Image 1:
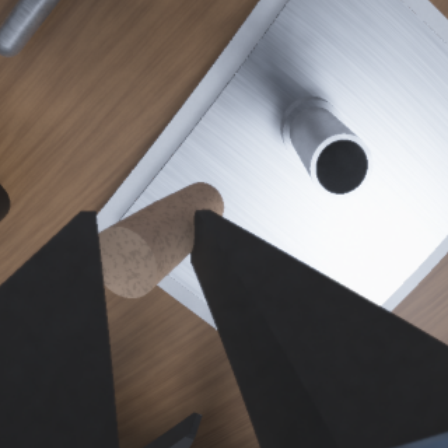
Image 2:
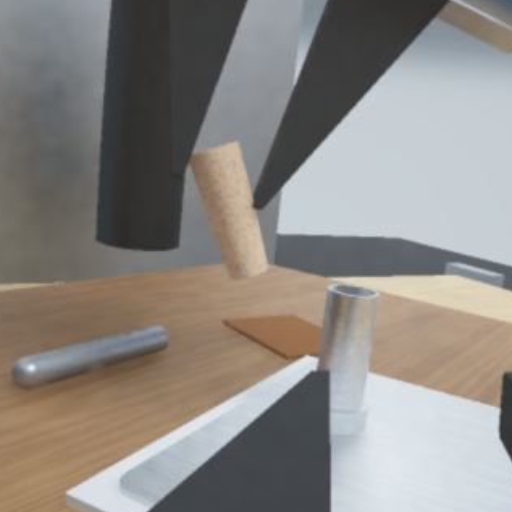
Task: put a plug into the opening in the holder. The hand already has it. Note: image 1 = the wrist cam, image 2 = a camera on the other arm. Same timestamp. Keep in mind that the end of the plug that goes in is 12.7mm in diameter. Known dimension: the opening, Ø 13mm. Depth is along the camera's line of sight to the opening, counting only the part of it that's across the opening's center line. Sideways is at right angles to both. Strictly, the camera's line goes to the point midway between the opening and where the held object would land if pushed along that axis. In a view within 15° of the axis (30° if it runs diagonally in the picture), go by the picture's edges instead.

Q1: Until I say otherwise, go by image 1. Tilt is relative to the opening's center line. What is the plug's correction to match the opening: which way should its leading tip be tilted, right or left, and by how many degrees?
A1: Left, 20 degrees
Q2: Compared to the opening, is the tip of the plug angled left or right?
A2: Right.
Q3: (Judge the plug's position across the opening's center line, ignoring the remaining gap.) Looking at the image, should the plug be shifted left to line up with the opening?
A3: No
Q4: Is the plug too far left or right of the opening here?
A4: left
